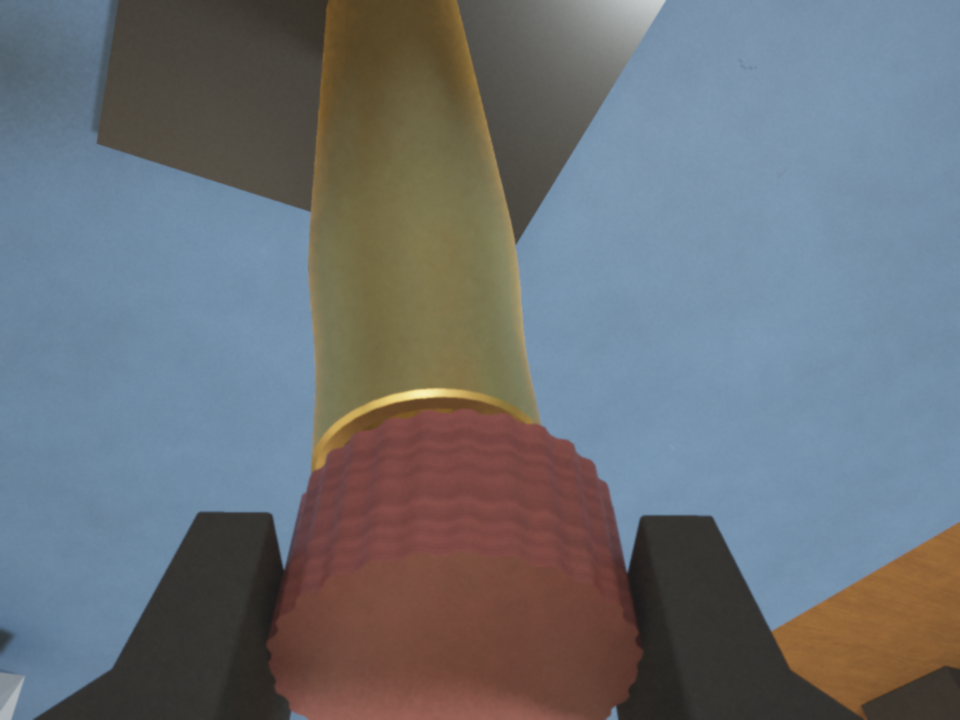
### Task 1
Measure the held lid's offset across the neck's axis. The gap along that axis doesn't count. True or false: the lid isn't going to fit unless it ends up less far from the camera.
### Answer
False
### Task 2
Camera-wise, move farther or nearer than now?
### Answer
Farther
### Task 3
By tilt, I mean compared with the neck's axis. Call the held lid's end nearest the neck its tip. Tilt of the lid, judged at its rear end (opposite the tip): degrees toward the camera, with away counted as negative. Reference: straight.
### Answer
9°
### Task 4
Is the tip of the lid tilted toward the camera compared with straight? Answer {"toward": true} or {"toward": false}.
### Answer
{"toward": false}
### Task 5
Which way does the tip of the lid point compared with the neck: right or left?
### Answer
Right
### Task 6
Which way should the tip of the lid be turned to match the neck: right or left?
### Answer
Left
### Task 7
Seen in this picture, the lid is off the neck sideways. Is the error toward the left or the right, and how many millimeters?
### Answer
Toward the right, 2 mm
